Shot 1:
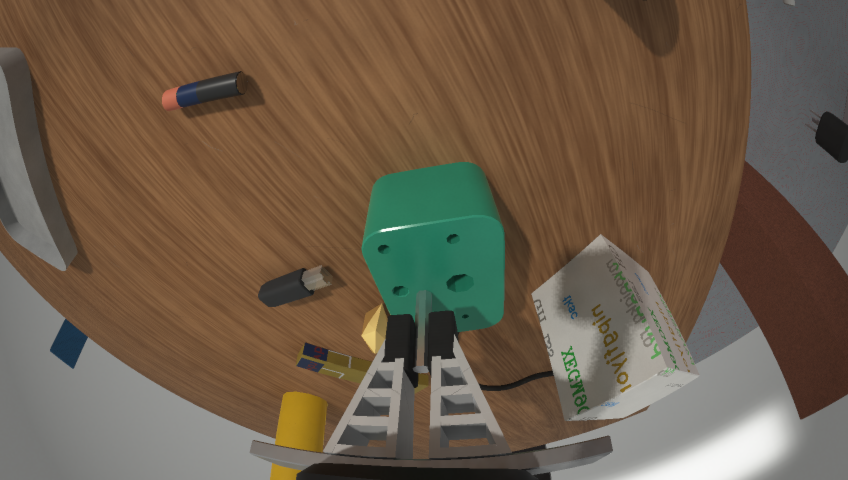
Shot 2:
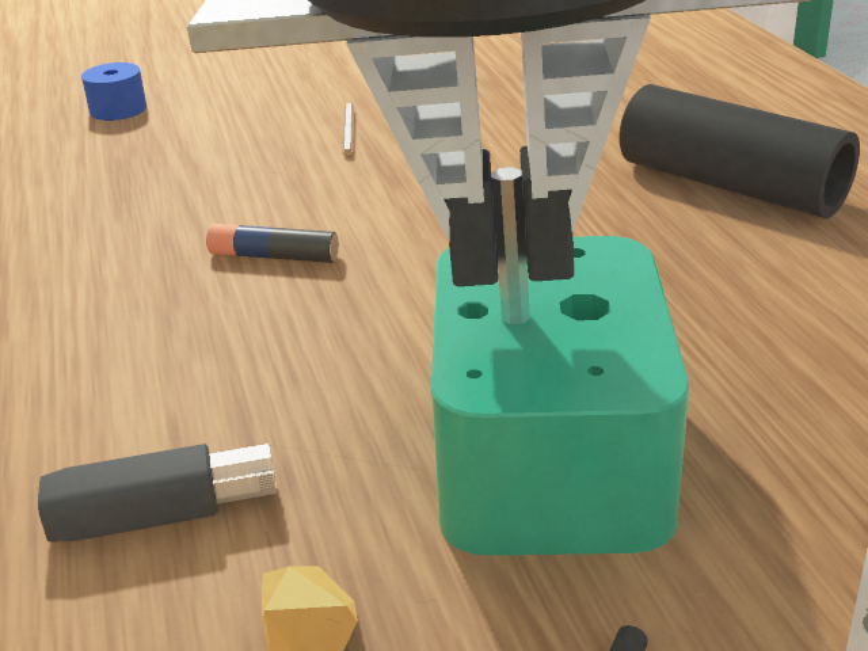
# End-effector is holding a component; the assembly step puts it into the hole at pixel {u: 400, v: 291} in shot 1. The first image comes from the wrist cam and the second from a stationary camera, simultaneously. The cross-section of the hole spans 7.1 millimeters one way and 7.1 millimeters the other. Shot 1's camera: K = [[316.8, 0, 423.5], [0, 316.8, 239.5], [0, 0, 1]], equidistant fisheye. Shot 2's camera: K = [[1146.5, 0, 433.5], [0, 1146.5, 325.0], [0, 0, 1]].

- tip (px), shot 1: (424, 295)
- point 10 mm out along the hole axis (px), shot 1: (399, 309)
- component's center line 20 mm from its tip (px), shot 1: (423, 332)
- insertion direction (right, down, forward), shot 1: [-0.03, -0.68, 0.74]
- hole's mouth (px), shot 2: (473, 310)
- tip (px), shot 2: (515, 316)
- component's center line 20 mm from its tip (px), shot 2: (510, 242)
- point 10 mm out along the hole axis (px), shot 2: (472, 274)
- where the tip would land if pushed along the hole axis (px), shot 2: (515, 318)
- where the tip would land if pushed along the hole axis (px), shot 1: (424, 294)

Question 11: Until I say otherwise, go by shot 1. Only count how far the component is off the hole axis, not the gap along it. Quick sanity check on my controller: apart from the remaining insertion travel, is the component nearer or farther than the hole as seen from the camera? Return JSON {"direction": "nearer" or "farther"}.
{"direction": "farther"}

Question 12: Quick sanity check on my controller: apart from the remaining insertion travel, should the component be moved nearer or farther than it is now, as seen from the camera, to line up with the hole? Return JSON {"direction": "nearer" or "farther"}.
{"direction": "nearer"}

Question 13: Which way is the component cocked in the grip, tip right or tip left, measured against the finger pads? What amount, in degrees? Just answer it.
0°

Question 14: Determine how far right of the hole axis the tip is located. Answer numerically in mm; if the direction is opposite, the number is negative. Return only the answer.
+10.8

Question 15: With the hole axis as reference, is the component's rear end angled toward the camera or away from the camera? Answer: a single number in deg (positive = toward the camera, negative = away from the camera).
+1

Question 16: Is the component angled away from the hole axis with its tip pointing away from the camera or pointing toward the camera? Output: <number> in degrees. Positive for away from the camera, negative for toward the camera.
+1
